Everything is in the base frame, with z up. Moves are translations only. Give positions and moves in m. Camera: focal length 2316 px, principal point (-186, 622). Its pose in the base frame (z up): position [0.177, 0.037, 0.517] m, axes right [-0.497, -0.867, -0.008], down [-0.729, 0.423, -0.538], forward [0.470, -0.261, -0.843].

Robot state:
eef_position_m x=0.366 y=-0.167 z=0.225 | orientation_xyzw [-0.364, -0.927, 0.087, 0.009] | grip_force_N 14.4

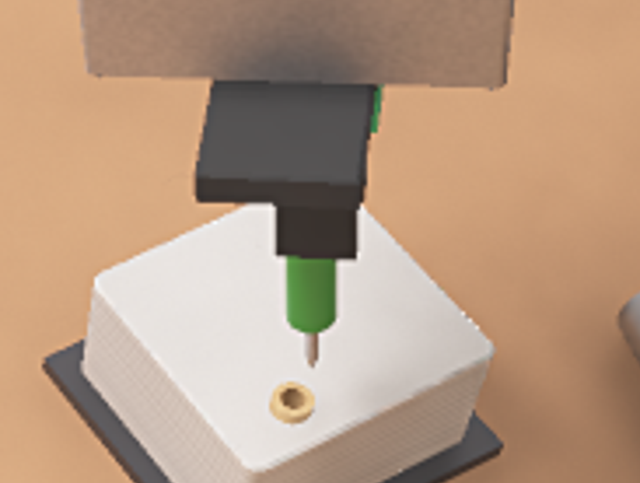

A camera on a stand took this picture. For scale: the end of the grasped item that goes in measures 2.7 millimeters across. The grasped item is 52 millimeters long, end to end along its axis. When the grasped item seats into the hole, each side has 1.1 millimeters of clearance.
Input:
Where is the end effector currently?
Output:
x=0.366 y=-0.167 z=0.225
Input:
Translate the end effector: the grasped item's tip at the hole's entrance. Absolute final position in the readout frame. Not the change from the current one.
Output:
x=0.368 y=-0.167 z=0.214
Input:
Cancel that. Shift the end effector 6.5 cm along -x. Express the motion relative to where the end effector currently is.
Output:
x=-0.065 y=0.000 z=0.000
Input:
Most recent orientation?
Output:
[-0.364, -0.927, 0.087, 0.009]
